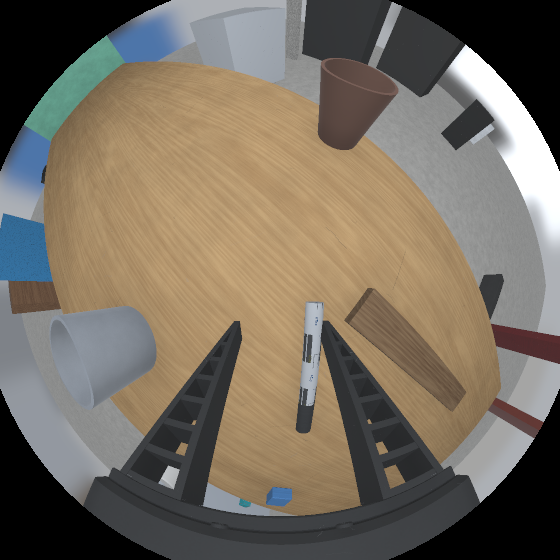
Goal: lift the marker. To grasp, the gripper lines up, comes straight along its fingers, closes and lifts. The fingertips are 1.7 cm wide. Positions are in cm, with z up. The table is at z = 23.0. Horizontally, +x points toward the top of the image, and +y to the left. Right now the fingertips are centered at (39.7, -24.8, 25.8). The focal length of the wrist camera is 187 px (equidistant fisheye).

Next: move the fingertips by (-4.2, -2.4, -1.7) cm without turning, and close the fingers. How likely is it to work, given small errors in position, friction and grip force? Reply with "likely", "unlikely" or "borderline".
likely

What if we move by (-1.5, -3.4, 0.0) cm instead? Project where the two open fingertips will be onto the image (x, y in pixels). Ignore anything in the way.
(285, 349) and (360, 345)

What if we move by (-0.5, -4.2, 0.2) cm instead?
(296, 337) and (371, 332)

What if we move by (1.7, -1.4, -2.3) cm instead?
(262, 305) and (331, 304)

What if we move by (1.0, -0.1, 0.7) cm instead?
(240, 319) and (325, 319)
